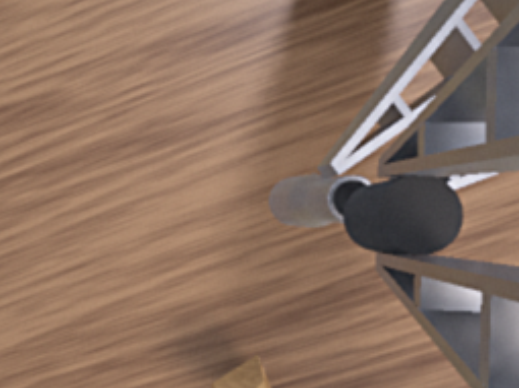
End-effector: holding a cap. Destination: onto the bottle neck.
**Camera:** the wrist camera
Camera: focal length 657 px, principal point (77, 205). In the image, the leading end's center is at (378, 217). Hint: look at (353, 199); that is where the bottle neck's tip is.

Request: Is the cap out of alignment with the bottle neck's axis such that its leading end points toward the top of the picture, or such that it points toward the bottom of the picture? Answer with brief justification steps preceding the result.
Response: Leading end at (378, 217)
20 mm back along its center line: (419, 214)
If it were straight, that would be at (424, 219)
The difference has a component of 4.8 px toward the top of the picture
At about 5.84 px/mm, that's 4.8 / 5.84 = 0.8 mm
Its rear end leans asin(0.8 / 20) = 2° that way, so its leading end points toward the bottom of the picture
=> down
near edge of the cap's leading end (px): (342, 217)
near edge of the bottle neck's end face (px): (328, 199)
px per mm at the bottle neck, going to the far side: 4.6
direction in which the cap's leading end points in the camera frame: [0.10, 0.05, 0.99]
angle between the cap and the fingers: 3°
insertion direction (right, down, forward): [0.06, 0.00, 1.00]
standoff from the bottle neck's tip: 12.7 mm
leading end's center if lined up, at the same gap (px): (375, 198)
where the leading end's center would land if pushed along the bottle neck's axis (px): (355, 216)
